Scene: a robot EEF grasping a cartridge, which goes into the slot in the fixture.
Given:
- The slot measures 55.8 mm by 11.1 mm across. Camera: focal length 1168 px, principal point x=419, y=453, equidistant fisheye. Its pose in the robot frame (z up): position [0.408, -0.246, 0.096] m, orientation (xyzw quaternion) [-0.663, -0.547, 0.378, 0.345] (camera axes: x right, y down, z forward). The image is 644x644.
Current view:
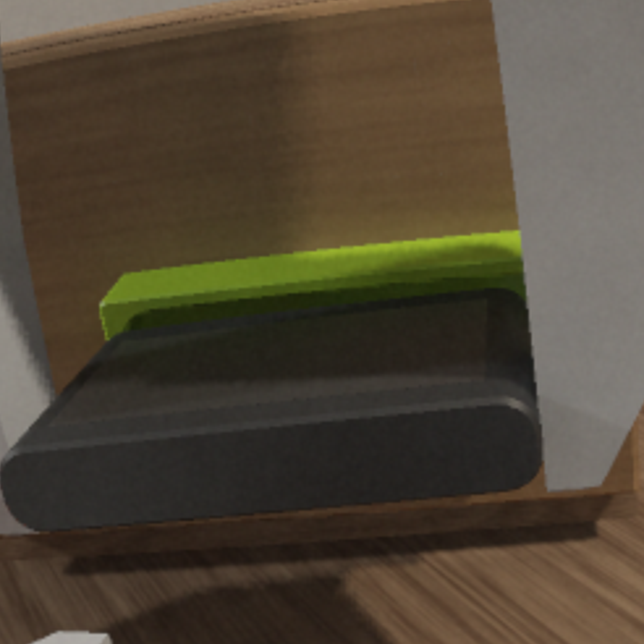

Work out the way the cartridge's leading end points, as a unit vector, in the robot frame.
[-0.98, 0.17, -0.08]

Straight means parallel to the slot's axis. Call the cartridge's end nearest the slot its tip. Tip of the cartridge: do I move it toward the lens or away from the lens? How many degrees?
Toward the lens, 4.4°

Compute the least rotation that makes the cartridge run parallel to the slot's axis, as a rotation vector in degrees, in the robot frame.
[1, 5, 0]

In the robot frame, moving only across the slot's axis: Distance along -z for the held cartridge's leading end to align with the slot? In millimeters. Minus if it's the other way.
-0.6

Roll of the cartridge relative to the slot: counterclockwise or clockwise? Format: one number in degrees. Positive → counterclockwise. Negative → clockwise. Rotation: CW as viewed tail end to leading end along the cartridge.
0.8

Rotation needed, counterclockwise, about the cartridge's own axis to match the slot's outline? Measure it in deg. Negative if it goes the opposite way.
-0.8

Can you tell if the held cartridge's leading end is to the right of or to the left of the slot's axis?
left

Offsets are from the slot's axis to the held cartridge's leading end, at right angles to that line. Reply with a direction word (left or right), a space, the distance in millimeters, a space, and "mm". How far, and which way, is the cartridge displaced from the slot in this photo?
left 3.0 mm

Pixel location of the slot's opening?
x=339, y=335

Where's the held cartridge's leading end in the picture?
x=311, y=344

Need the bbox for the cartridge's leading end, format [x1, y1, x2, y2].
[108, 292, 527, 395]

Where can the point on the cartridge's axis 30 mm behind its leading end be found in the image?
x=267, y=443

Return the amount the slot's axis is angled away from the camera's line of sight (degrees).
24.4°

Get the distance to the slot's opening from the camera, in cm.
14.4 cm

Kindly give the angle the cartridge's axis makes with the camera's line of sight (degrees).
21.0°

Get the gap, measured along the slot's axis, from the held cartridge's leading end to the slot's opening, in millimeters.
0.6 mm

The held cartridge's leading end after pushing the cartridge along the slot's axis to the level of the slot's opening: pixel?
x=311, y=342
